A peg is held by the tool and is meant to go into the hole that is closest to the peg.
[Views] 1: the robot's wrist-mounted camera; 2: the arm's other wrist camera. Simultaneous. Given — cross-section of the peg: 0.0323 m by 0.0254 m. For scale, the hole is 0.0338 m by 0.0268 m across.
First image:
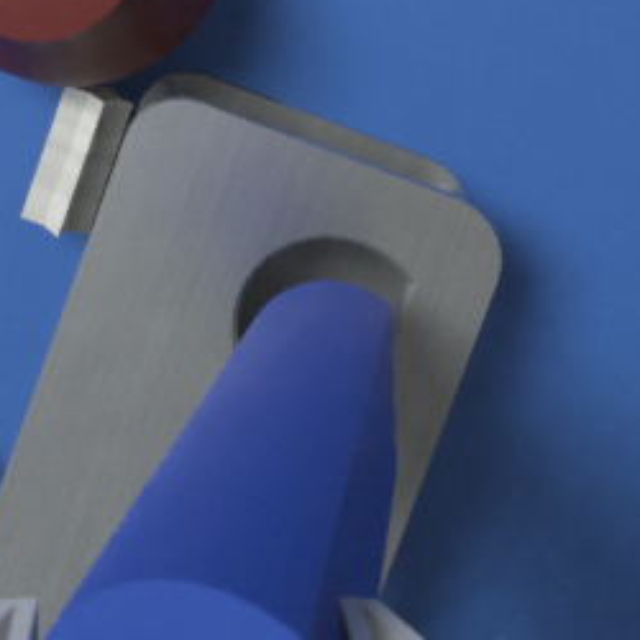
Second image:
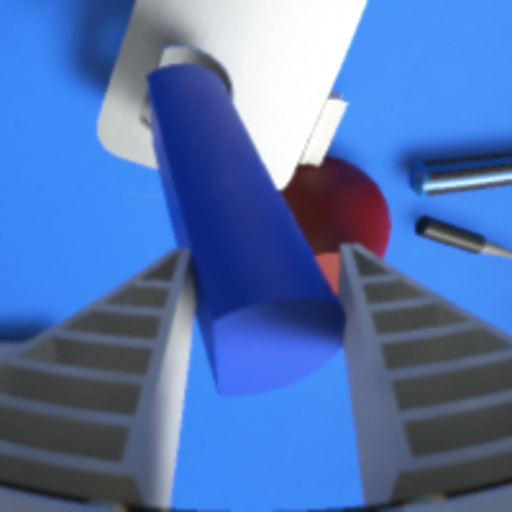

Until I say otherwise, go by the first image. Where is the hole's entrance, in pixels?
[330, 334]
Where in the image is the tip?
[336, 381]
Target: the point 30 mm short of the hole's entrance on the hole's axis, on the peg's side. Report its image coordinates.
[350, 422]
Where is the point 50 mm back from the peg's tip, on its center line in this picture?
[285, 531]
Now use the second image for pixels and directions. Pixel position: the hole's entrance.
[180, 94]
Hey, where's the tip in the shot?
[179, 109]
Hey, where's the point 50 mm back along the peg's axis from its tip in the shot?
[214, 212]
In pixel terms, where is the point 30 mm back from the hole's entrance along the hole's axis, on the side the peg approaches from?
[174, 136]
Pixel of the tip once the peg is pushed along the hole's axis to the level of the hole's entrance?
[181, 90]
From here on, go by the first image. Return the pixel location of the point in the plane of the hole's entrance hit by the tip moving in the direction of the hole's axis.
[328, 342]
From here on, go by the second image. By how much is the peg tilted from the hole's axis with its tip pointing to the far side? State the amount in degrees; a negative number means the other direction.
-4
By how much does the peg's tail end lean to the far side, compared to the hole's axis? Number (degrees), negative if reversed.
+4
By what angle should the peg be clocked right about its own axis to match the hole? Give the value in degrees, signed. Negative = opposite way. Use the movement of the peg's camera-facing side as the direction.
+21
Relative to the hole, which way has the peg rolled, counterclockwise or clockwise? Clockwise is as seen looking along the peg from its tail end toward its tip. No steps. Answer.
Counterclockwise
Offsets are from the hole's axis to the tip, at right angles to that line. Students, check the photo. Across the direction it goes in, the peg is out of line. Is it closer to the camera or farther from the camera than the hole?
Closer
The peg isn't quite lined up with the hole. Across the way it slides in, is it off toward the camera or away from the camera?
toward
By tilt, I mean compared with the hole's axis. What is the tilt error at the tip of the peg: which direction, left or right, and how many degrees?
Left, 13°
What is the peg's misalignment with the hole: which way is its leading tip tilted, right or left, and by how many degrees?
Left, 13 degrees
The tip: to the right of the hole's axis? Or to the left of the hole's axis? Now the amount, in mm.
Right, 0.2 mm
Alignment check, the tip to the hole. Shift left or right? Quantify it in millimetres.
Left, 0.2 mm
